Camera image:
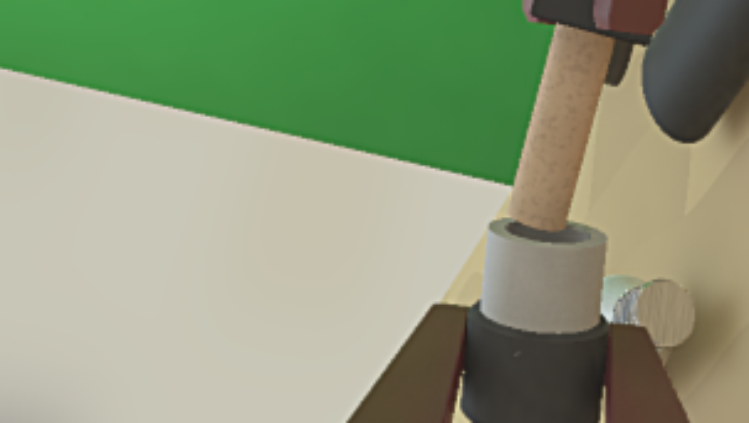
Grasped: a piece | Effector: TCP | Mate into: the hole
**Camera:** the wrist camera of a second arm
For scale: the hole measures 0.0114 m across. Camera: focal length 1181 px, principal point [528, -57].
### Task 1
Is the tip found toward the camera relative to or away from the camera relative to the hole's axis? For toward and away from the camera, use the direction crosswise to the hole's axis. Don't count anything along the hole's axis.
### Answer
away
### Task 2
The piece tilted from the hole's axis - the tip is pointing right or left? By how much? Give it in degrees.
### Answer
left, 9 degrees
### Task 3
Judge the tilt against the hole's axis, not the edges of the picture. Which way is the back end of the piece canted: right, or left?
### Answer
It's canted right.
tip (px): [536, 219]
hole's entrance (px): [547, 231]
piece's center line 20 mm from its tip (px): [572, 83]
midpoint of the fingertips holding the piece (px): [586, 28]
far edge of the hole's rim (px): [548, 222]
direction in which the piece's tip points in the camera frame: [-0.25, 0.97, 0.06]
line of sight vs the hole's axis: 76 degrees
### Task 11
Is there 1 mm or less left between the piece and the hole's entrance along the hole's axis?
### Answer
yes
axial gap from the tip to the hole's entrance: 0.001 m
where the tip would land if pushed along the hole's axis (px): [535, 225]
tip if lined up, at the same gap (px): [548, 225]
